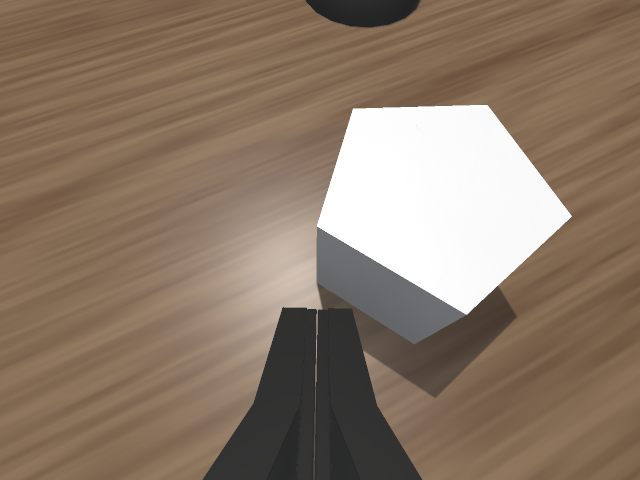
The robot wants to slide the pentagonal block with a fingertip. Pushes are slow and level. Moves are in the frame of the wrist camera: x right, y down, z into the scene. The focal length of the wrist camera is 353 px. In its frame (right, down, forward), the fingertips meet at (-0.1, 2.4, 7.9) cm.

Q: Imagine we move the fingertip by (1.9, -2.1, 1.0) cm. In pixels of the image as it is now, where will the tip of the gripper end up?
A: (390, 250)

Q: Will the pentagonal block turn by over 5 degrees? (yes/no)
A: no
